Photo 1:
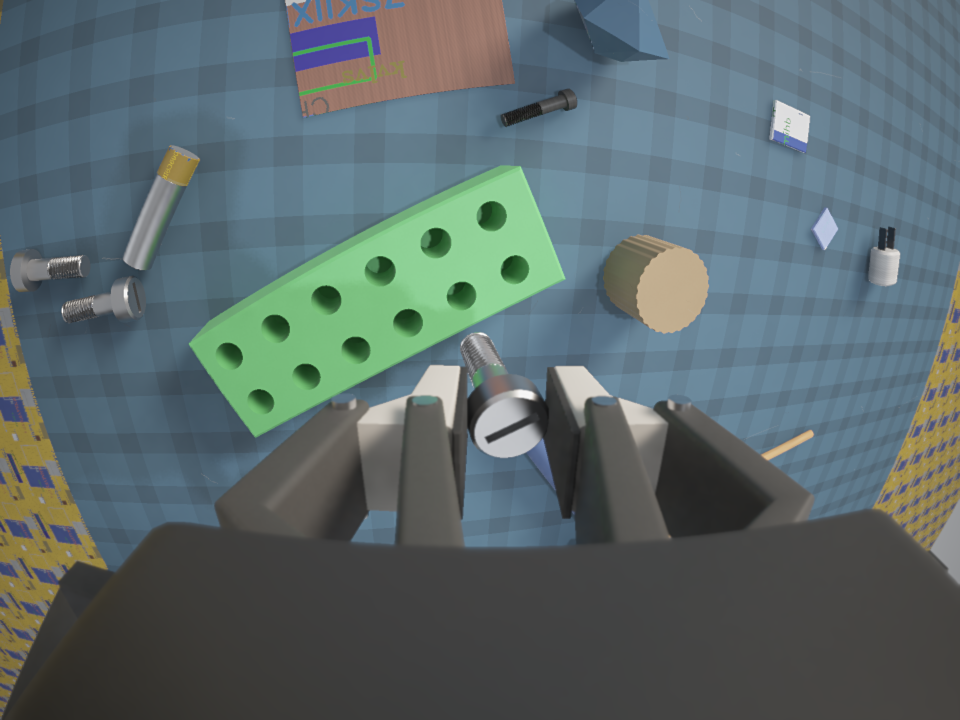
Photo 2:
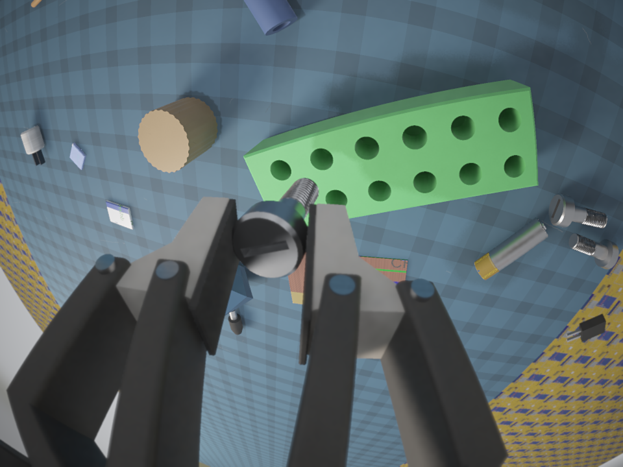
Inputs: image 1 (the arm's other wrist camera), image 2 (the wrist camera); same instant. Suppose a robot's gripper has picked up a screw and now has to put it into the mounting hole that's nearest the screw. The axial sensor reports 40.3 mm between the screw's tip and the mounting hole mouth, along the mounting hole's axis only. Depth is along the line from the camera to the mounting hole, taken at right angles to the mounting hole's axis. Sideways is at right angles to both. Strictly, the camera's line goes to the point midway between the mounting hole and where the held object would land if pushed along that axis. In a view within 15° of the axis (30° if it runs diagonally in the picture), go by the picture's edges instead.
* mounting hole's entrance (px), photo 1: (461, 296)
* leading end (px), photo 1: (475, 346)
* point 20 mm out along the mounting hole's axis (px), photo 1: (472, 312)
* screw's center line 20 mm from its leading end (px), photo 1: (491, 381)
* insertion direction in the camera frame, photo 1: [-0.21, -0.39, 0.90]
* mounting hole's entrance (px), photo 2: (321, 159)
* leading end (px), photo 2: (305, 190)
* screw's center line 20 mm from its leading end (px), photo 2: (288, 214)
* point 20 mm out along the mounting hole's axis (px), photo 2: (311, 176)
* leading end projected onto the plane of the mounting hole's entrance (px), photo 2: (328, 152)
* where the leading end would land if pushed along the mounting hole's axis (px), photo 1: (453, 307)
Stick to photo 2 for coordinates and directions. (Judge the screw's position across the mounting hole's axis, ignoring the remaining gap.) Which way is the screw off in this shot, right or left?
It's off to the right.
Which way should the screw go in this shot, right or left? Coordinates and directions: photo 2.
It should go left.
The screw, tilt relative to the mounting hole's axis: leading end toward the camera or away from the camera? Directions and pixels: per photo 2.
away
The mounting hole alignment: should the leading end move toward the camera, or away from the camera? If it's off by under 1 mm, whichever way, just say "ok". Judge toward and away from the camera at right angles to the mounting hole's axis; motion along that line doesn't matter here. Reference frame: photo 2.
away
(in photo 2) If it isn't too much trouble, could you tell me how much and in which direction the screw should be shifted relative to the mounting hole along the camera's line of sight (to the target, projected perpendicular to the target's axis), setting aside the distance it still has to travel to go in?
5 mm away from the camera
